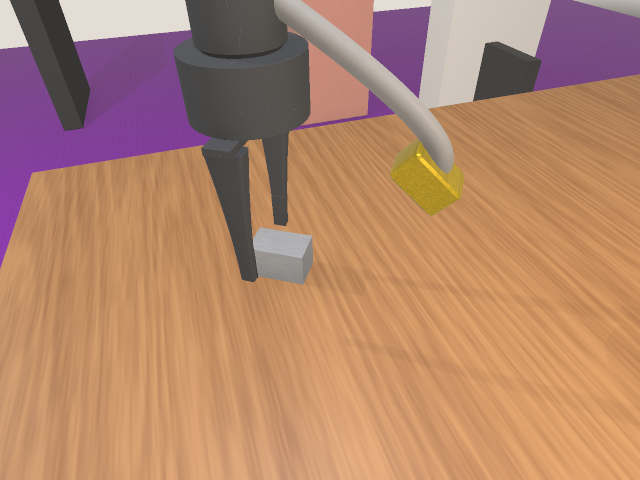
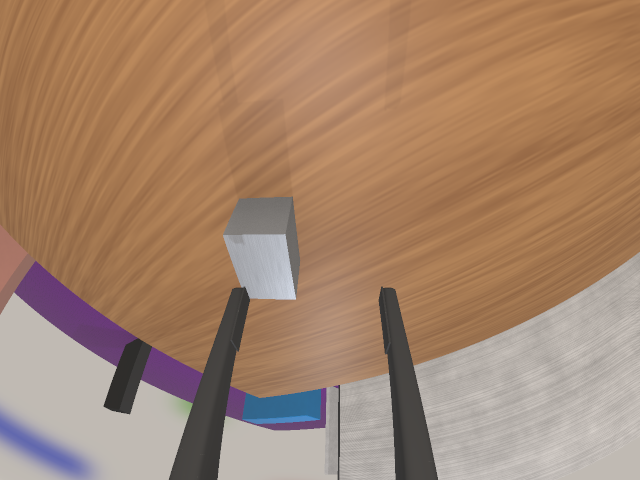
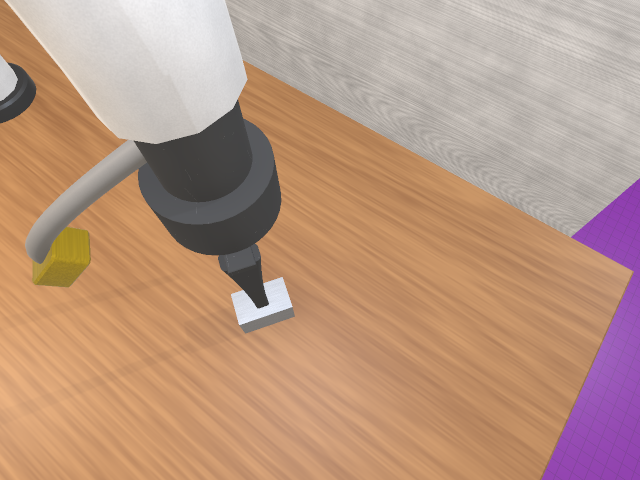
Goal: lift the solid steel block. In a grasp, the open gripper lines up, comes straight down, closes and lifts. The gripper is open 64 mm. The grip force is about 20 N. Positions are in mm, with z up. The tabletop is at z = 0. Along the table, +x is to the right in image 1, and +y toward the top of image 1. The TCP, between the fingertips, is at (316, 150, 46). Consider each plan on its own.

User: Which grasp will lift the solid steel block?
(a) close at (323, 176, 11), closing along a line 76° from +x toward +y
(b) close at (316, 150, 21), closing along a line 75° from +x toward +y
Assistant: (a)

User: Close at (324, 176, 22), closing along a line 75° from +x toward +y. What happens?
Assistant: It's held firmly, and lifts cleanly.

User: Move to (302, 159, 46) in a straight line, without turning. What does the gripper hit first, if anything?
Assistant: Nothing

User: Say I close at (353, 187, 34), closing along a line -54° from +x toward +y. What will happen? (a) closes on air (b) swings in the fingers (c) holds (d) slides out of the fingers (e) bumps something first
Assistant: a

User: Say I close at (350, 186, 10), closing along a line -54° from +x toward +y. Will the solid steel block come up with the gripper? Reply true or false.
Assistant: false

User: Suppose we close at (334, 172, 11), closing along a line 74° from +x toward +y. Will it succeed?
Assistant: Yes
